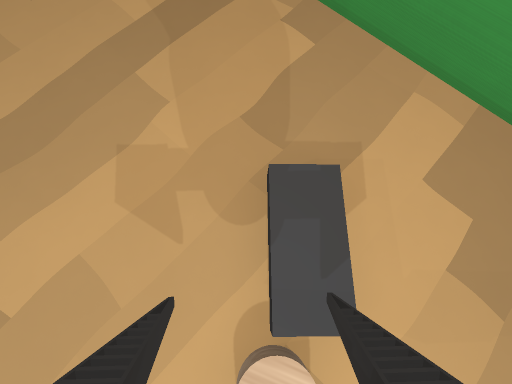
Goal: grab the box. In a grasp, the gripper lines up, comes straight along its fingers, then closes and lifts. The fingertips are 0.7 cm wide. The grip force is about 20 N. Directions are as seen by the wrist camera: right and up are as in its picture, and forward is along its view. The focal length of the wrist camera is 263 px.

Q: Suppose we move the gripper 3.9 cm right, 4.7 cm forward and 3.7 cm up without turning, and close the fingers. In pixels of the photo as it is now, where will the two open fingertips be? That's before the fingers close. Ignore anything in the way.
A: [237, 233] and [357, 231]

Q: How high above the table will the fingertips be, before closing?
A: 1.0 cm

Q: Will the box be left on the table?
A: No.

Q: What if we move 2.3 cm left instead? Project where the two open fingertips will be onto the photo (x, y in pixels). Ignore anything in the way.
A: [139, 301] and [291, 297]

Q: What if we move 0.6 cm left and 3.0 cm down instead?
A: [165, 346] and [318, 341]

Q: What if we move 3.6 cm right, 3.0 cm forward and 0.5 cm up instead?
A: [233, 278] and [362, 275]
